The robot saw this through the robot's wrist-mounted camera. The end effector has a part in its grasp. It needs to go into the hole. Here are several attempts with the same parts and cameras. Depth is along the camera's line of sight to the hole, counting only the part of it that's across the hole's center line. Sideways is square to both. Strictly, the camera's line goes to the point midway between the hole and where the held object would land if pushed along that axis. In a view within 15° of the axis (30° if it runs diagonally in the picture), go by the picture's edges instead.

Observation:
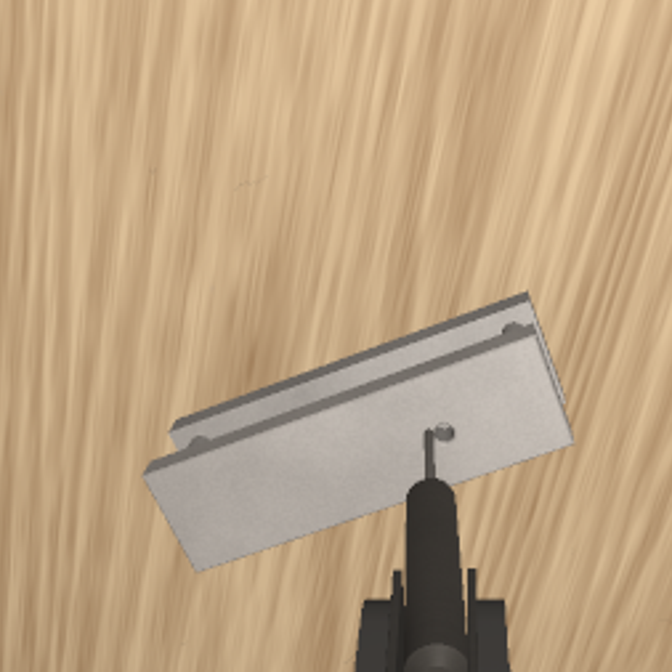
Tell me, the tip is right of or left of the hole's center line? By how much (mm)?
left, 3.2 mm
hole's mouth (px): [444, 434]

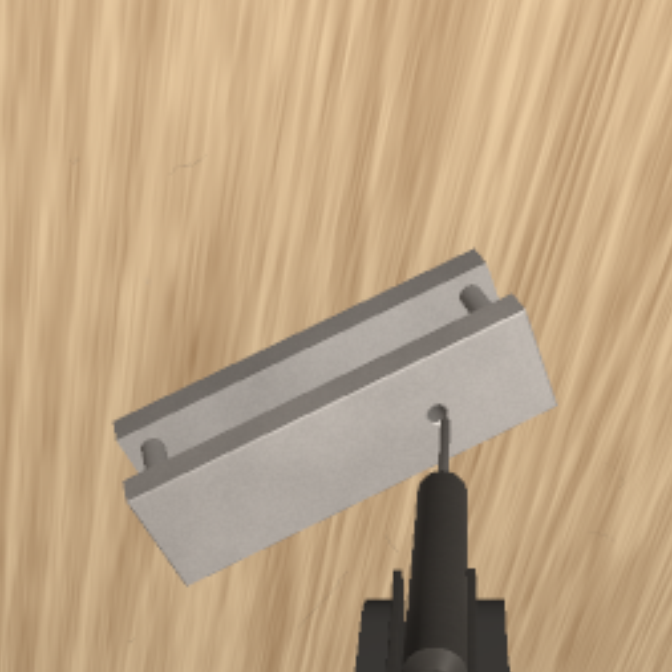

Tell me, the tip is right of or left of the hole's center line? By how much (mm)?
right, 1.2 mm
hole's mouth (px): [437, 414]
